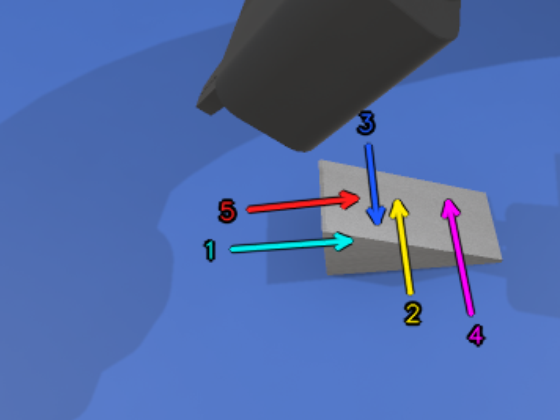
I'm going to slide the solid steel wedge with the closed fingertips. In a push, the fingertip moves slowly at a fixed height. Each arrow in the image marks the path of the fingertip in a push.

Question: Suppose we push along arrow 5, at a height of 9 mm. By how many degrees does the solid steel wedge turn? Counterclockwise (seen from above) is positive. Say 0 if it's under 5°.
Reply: -19
